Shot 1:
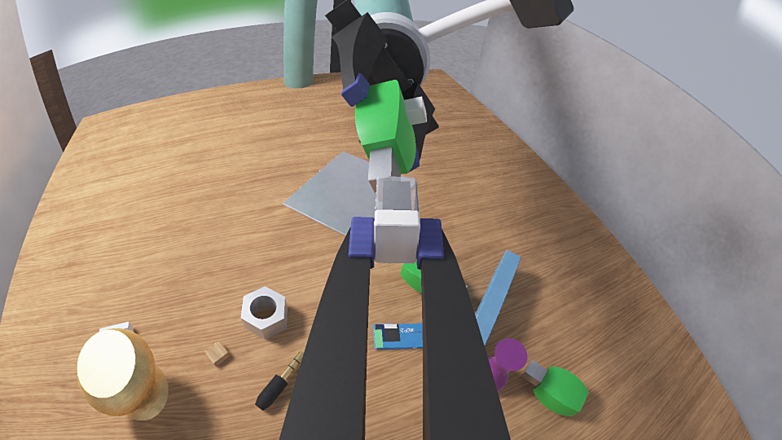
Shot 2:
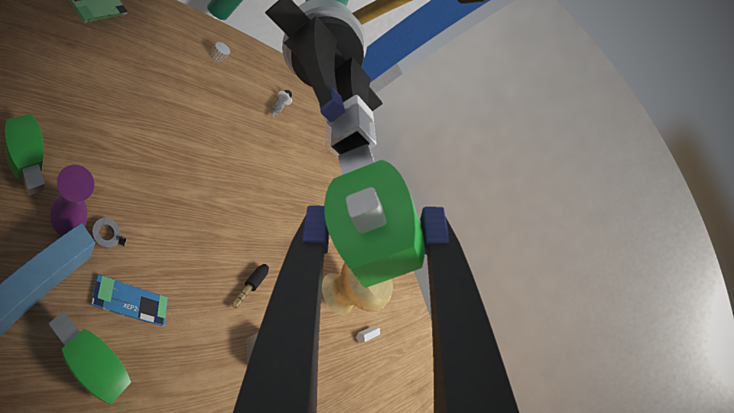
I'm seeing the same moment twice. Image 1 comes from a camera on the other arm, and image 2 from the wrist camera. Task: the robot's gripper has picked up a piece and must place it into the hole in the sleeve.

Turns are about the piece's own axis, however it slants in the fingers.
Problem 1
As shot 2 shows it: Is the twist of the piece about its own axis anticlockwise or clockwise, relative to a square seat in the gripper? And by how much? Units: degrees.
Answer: anticlockwise, 18.9 degrees
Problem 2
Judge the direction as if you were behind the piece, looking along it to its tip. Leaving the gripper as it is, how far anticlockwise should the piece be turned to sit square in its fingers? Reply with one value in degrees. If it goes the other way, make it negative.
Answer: -18.9
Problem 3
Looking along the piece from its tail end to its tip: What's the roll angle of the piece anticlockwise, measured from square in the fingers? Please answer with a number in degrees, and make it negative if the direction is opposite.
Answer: 18.9
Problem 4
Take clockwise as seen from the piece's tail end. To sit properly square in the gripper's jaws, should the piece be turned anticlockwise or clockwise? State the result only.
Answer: clockwise
